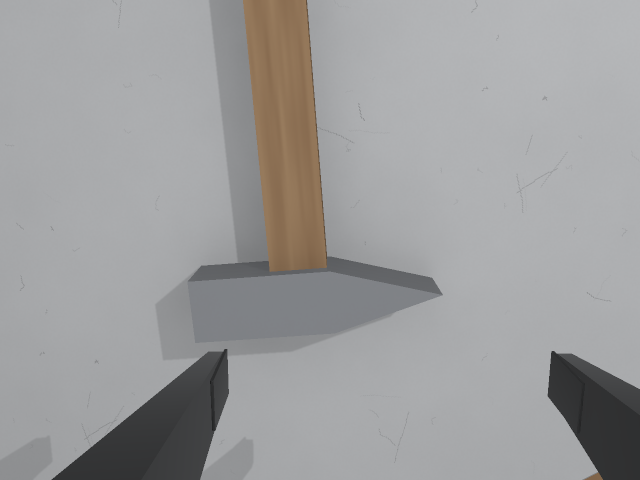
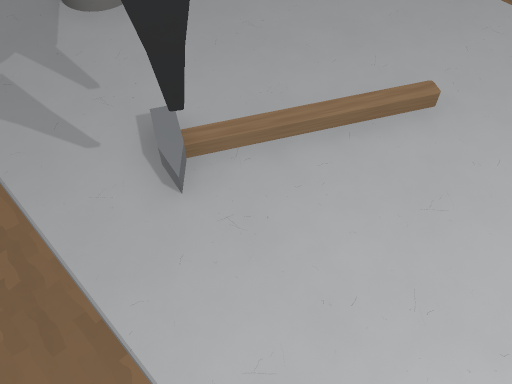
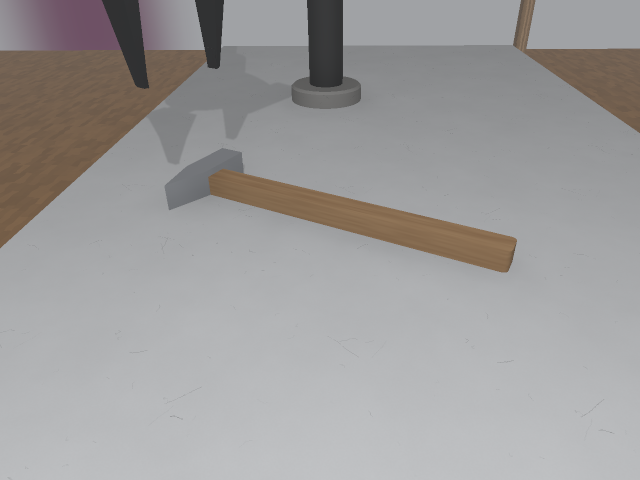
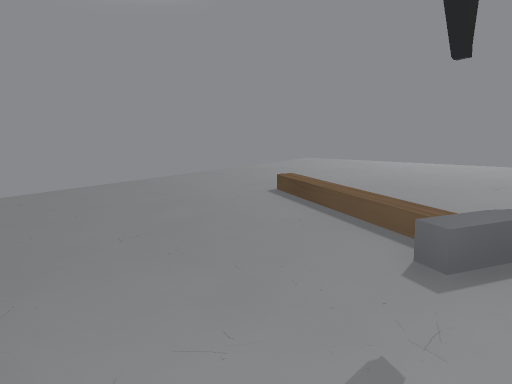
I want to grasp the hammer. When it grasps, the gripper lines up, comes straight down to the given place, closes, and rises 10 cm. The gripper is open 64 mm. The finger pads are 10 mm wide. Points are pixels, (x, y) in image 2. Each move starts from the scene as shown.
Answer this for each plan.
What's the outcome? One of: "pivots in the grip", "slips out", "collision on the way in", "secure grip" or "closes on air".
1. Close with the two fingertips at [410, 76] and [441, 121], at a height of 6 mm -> pivots in the grip
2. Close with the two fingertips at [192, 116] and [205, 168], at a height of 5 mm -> secure grip
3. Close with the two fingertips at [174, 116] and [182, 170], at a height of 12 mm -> collision on the way in
